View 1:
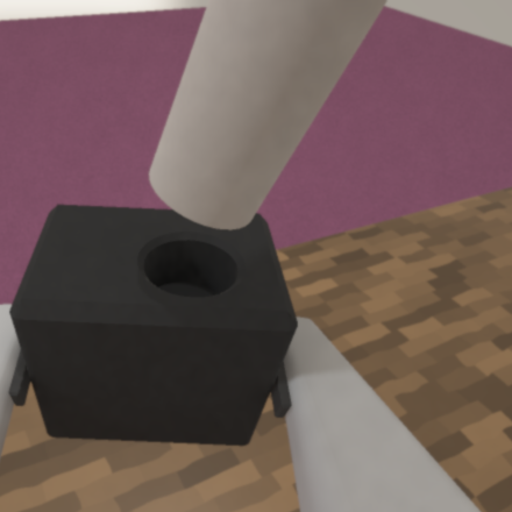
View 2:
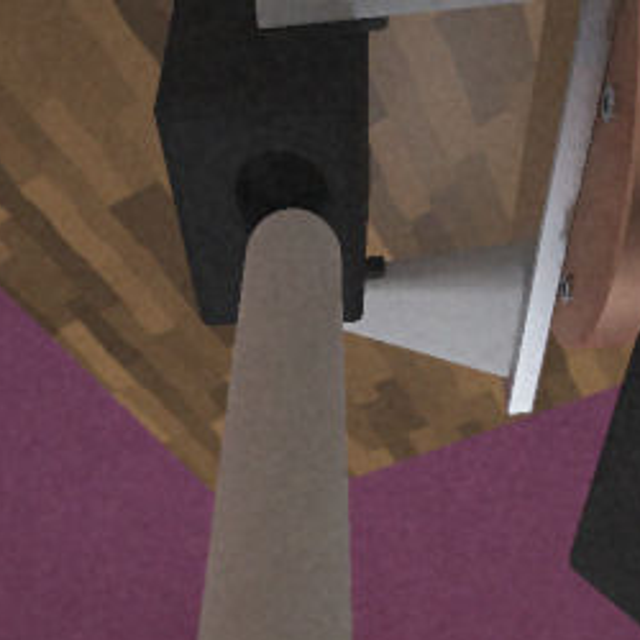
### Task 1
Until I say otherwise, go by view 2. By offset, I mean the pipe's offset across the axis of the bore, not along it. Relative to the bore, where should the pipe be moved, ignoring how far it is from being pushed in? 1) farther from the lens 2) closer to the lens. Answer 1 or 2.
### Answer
1
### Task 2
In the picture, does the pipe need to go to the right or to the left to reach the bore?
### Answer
It needs to go to the left.
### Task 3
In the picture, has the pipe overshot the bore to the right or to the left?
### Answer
It has overshot to the right.
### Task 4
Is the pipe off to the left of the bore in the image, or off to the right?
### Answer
It's off to the right.
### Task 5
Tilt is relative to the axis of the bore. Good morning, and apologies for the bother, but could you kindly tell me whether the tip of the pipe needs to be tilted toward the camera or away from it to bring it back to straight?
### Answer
Toward
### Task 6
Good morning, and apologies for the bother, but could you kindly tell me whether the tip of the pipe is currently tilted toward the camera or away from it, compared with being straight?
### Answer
Away
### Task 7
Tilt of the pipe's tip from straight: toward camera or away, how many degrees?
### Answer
Away, 17°
